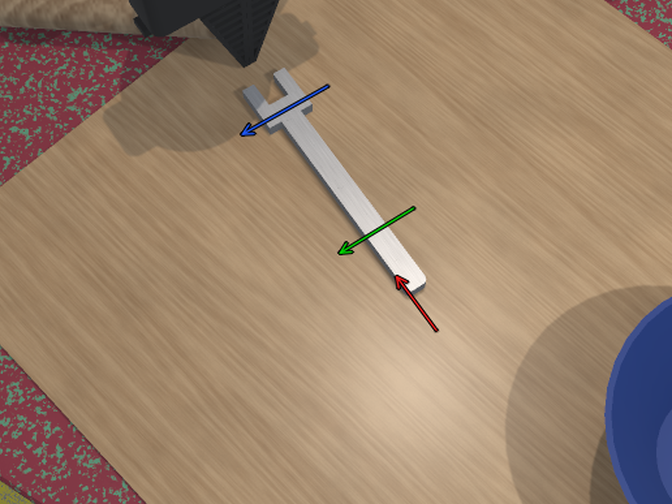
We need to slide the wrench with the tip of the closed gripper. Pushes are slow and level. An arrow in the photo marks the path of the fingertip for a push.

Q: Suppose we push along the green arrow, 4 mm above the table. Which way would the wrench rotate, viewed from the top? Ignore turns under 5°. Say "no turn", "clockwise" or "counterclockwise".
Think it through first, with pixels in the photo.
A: The push goes from (413, 208) to (340, 252).
In the photo, it goes mostly left.
The center of mass is at (330, 171).
The push's line passes below the center of mass.
Pushing left, below the center of mass, turns it clockwise.
Answer: clockwise
